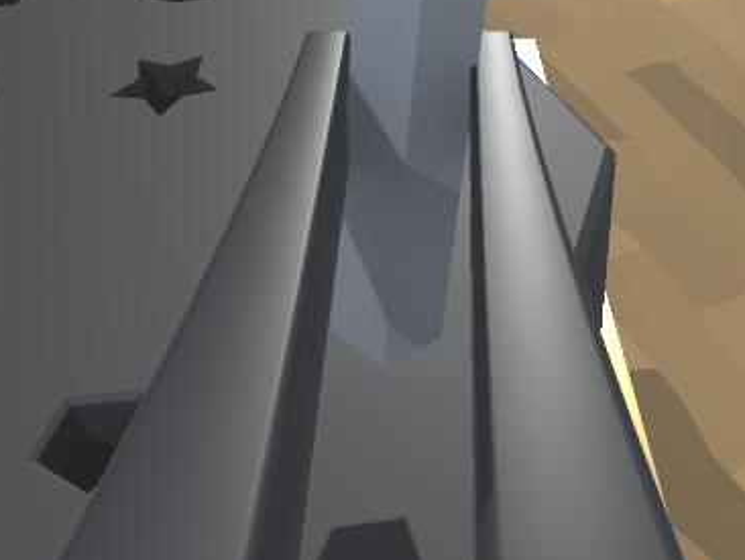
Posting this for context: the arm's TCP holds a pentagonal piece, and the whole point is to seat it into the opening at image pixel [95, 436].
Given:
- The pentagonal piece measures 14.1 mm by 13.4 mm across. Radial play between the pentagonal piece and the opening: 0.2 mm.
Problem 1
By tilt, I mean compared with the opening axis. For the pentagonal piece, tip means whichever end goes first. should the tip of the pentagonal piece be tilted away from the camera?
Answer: no

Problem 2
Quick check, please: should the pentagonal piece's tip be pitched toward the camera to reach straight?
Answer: Yes

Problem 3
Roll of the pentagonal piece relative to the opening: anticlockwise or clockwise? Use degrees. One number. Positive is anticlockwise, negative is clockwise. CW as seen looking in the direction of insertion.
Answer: -6

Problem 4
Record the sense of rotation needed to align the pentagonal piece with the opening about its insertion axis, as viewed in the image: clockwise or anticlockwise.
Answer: anticlockwise

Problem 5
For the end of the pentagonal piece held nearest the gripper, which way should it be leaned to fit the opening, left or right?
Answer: left

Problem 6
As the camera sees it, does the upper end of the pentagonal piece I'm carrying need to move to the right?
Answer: No

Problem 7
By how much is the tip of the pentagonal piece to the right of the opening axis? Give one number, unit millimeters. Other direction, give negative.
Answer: 38.5

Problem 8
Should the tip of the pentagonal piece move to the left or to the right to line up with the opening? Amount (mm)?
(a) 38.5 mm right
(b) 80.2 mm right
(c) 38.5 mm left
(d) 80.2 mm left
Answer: c
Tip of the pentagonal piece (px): [386, 320]
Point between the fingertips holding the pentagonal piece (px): [411, 76]
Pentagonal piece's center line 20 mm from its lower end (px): [398, 204]
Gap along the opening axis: 15.0 mm
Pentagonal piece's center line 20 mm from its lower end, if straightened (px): [382, 201]
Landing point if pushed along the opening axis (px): [390, 400]
